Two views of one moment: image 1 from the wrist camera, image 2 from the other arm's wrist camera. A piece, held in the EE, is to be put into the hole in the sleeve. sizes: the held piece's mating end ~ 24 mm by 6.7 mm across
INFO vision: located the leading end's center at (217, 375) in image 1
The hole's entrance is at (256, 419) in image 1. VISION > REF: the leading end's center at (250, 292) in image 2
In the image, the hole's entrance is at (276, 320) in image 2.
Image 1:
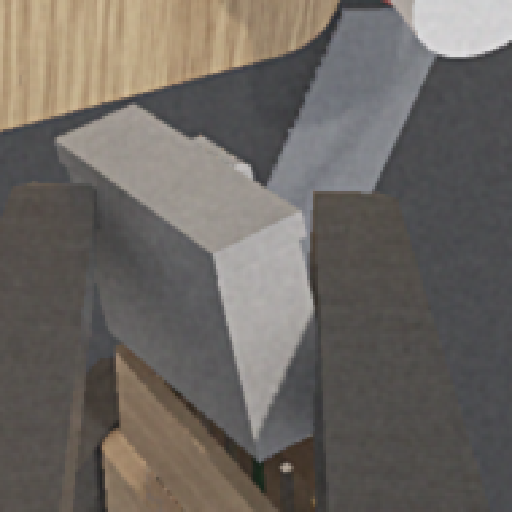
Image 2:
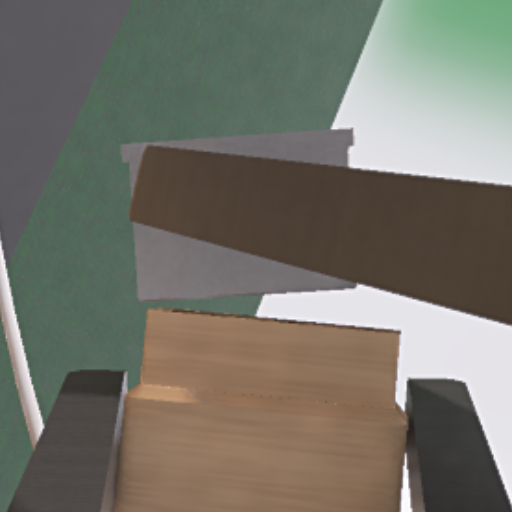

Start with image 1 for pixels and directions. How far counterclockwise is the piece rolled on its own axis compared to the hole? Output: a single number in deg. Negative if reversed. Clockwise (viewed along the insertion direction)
0
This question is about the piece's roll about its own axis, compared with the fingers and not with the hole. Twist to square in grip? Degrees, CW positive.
+31°
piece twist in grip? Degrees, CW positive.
-31°
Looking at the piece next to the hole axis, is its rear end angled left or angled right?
left
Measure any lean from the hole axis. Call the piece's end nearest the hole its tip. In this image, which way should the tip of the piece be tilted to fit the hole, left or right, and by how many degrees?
Left, 9 degrees
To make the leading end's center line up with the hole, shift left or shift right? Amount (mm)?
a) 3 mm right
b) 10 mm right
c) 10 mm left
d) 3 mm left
a
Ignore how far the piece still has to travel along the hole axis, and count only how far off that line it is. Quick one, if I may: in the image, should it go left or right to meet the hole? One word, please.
right
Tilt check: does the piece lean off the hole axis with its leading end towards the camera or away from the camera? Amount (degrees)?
towards, 5°
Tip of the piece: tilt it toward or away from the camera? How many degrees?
Away, 5°
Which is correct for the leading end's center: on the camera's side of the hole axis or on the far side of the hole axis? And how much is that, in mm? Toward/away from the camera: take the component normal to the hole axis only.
far side, 2 mm
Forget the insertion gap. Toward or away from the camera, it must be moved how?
Toward the camera
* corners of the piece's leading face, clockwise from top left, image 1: (108, 333), (180, 297), (338, 422), (260, 465)
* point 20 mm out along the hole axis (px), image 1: (247, 193)
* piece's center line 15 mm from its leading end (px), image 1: (176, 201)
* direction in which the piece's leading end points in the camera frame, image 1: [0.19, 0.94, 0.27]
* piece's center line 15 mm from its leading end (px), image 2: (241, 157)
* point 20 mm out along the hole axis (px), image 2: (292, 142)
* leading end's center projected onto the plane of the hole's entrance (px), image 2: (248, 317)
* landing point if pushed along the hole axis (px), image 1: (218, 405)
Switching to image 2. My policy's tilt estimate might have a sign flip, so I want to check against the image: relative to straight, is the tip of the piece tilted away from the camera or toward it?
The tip is tilted away from the camera.
